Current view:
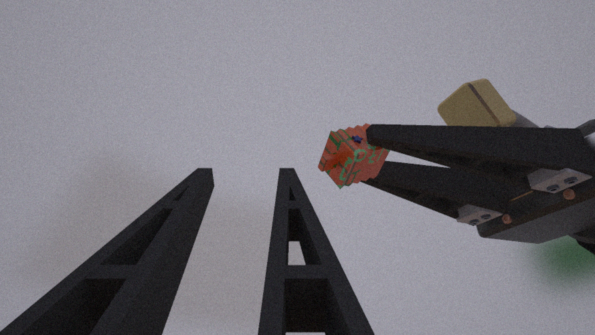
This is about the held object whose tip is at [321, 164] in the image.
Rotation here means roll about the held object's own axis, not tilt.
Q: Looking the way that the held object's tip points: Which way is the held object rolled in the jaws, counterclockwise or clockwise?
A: clockwise
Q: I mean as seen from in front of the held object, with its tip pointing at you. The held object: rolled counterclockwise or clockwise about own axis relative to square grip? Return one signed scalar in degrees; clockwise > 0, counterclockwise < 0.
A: -19.4
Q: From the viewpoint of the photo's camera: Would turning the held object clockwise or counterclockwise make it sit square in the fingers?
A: clockwise
